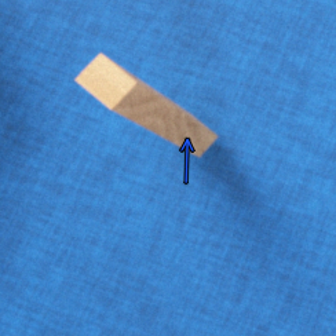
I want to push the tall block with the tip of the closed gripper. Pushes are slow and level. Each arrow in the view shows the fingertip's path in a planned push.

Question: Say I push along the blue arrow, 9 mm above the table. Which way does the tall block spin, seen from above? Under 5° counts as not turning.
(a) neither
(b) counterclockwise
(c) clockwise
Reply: b
